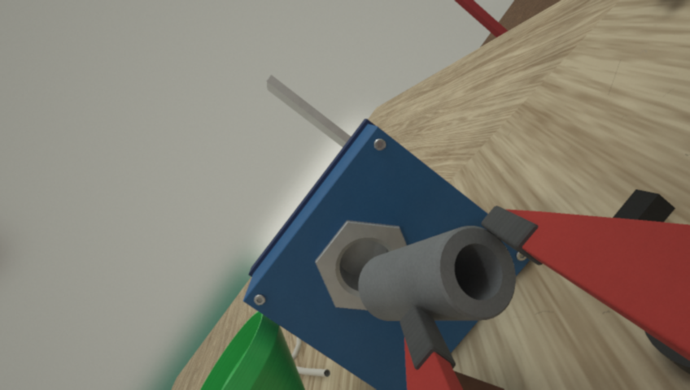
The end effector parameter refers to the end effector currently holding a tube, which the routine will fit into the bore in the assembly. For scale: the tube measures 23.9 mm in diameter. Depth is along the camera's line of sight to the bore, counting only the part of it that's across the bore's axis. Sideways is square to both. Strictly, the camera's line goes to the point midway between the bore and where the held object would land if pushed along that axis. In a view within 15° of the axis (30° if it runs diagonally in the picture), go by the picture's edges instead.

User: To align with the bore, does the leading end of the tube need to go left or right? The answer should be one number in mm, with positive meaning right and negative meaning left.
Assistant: -5.5

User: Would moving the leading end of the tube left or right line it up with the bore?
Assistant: left
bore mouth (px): (367, 268)

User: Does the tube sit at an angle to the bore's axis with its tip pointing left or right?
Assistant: left

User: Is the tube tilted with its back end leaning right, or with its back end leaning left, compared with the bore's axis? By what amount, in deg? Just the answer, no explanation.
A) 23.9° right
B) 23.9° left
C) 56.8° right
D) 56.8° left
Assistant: A
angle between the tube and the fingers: 30.4°
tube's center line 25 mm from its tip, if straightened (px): (402, 318)
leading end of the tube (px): (388, 286)
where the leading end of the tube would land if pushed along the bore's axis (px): (376, 256)

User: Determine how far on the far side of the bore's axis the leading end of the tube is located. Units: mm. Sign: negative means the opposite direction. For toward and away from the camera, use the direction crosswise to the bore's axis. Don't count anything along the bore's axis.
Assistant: -3.6

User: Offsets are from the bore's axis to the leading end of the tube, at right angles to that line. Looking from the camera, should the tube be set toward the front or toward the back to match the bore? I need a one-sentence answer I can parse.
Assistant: It should be set toward the back.
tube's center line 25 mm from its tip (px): (422, 281)
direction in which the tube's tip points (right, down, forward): [-0.33, 0.26, 0.91]

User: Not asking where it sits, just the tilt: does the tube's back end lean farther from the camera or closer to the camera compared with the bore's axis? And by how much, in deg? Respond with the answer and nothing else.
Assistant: 19.5° closer

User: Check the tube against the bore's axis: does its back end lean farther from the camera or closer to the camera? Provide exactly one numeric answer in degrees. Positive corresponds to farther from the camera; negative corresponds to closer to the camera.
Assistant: -19.5
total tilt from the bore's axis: 30.5°
